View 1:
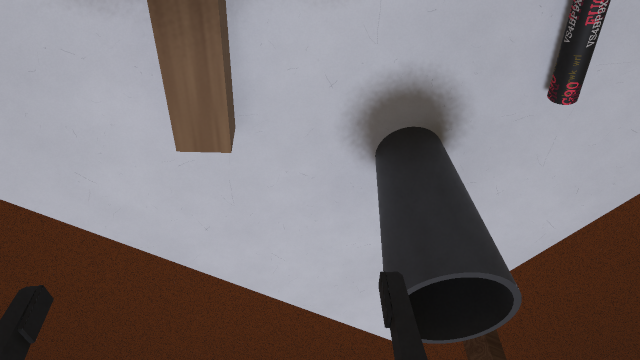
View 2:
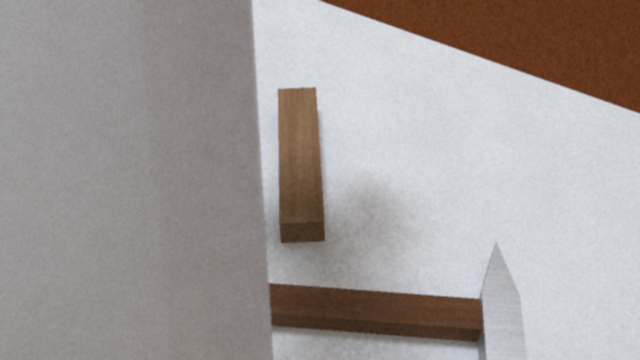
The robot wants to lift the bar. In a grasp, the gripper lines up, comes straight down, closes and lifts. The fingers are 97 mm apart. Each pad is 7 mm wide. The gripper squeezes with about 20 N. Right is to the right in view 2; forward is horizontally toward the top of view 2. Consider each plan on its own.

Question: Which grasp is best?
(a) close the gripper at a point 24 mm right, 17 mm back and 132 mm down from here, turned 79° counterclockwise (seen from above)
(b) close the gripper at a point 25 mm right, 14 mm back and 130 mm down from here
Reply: (b)

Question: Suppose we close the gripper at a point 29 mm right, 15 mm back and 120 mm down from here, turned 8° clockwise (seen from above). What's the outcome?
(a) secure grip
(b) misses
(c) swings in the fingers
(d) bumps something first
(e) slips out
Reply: b

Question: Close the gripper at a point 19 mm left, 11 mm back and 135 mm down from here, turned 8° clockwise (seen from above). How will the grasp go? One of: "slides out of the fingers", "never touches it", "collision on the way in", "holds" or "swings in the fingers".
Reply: collision on the way in

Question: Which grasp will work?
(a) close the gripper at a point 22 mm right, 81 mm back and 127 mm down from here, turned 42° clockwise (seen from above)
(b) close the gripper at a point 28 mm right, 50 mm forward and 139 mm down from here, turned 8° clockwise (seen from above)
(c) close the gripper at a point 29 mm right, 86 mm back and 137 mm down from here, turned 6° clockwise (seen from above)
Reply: (b)
